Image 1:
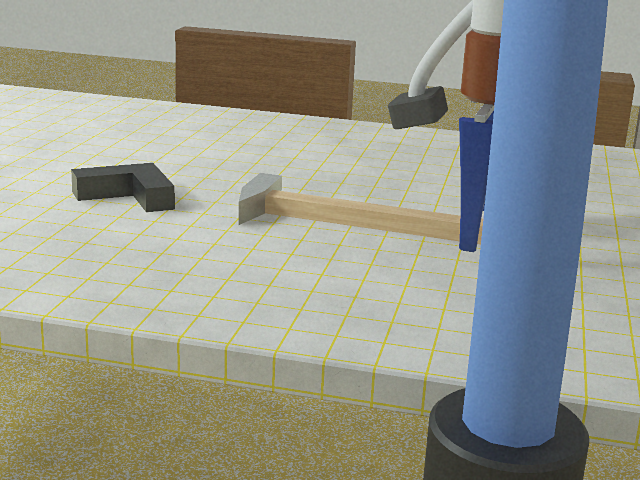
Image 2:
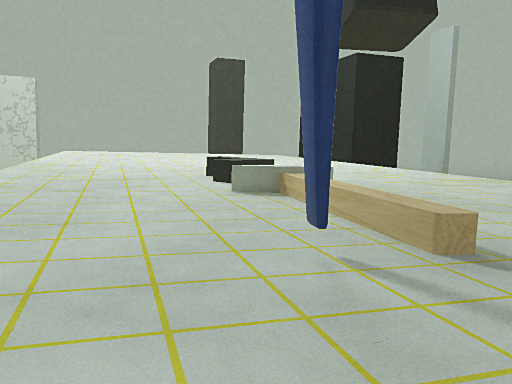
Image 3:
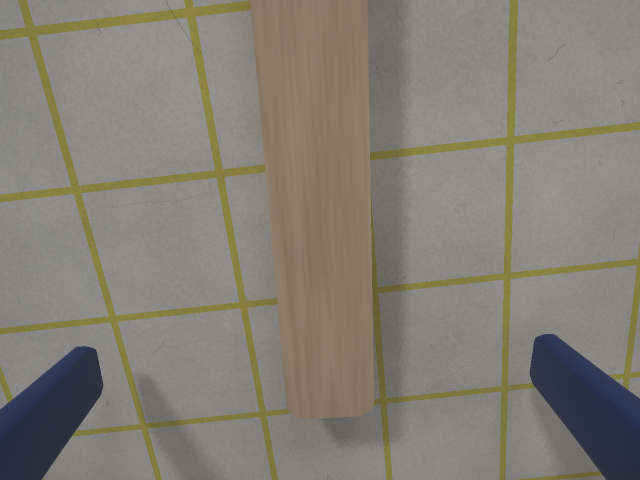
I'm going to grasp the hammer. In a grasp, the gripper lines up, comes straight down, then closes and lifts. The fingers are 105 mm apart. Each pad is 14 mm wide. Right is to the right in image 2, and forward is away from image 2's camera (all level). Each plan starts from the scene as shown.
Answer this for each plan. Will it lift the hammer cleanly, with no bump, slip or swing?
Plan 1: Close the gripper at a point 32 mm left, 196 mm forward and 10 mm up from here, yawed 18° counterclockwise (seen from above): No
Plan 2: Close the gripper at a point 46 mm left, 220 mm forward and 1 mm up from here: No
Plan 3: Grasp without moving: No
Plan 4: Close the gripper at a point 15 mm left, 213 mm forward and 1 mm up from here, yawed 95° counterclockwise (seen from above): Yes
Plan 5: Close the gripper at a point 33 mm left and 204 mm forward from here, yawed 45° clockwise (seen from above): Yes
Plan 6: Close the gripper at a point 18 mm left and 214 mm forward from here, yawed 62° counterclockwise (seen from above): No
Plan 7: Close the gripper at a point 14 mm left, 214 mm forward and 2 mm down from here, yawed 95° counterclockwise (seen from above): Yes
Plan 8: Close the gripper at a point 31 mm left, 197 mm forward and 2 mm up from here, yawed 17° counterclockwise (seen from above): Yes
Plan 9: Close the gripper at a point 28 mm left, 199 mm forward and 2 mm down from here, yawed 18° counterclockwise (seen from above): Yes
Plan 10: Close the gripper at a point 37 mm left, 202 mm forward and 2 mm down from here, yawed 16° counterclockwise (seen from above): Yes
